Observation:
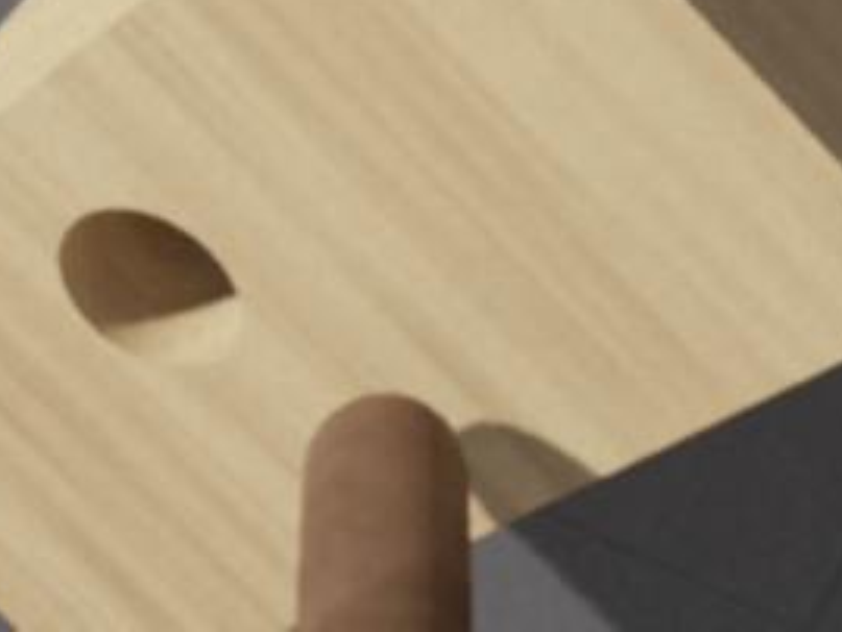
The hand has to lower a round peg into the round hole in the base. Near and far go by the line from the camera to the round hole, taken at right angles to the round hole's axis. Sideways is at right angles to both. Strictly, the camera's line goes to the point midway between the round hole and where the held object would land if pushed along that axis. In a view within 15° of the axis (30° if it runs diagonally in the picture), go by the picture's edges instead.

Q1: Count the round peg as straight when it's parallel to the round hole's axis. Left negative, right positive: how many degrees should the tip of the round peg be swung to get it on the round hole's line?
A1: 21°
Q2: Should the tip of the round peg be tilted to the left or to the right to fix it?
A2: The tip should be tilted to the right.
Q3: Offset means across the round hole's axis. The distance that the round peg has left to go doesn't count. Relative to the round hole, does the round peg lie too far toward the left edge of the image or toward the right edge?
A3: It lies too far toward the right edge.
